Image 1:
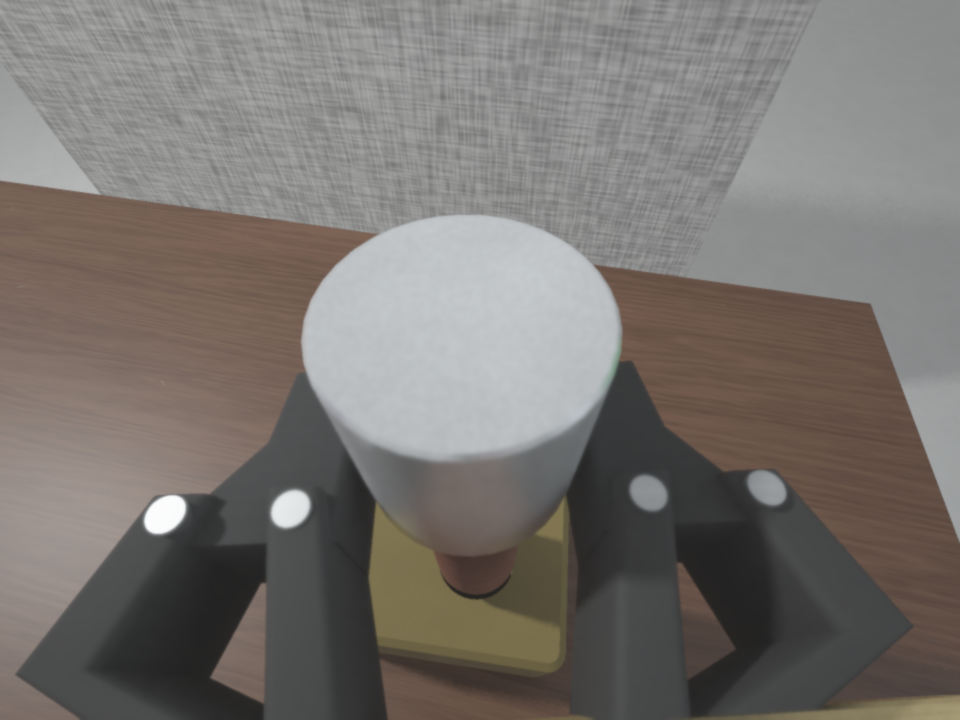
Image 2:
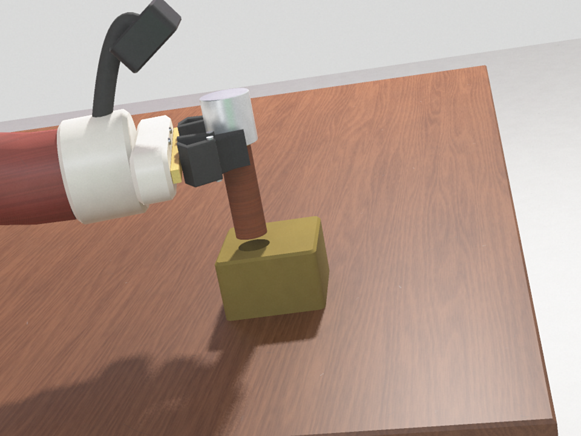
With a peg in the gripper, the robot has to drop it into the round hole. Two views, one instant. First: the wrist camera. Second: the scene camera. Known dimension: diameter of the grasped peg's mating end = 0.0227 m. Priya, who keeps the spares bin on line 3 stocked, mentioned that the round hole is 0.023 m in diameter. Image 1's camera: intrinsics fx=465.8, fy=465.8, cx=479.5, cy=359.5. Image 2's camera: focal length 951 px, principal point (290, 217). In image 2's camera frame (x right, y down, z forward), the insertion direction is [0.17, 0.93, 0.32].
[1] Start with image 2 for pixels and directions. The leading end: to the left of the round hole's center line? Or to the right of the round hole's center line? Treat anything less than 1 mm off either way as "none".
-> none
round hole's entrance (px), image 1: (476, 557)
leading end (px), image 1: (476, 550)
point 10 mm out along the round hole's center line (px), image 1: (476, 549)
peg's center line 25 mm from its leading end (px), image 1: (474, 524)
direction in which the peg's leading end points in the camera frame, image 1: [0.01, 0.58, 0.81]
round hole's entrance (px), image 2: (254, 245)
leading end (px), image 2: (251, 234)
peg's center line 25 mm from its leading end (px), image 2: (245, 201)
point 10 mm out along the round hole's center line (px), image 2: (251, 232)
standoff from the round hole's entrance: 8.6 mm
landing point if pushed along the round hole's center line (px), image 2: (253, 245)
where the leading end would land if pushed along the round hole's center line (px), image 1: (476, 557)
